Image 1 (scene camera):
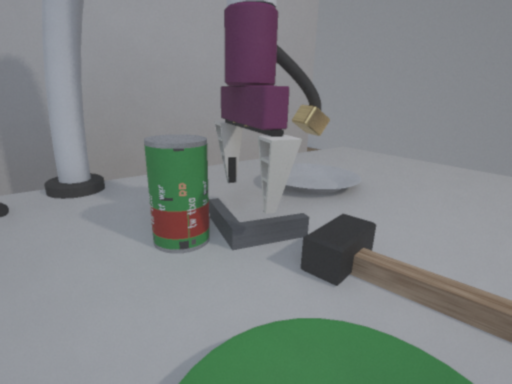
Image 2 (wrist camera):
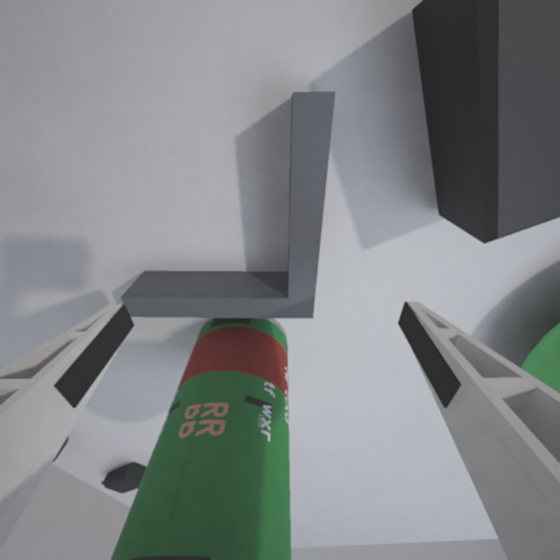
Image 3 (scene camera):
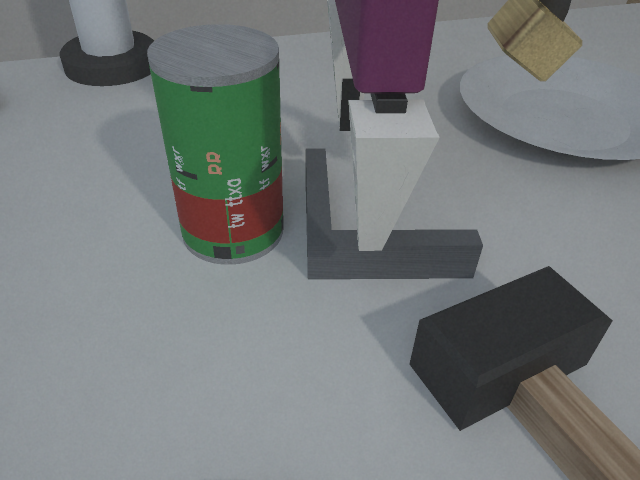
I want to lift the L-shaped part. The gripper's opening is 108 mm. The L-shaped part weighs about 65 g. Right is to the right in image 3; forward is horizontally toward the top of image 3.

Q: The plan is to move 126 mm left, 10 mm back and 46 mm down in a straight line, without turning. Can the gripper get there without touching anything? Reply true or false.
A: false
